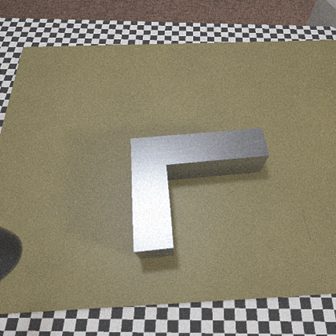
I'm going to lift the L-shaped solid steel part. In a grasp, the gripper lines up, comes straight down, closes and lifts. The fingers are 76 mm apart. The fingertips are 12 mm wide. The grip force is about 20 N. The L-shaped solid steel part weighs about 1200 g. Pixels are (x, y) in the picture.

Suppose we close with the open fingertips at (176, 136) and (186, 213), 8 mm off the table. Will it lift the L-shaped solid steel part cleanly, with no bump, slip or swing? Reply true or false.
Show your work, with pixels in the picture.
Way in: clear.
The fingers overlap it by 23 mm from their tips.
Width at the pads: 27 mm
Once gripped, the pads press on it head-on.
Weight: about 1200 g
Center of mass: (182, 175), 16 mm horizontally from the middle of where it's gripped
The pads can hold that.
Answer: true
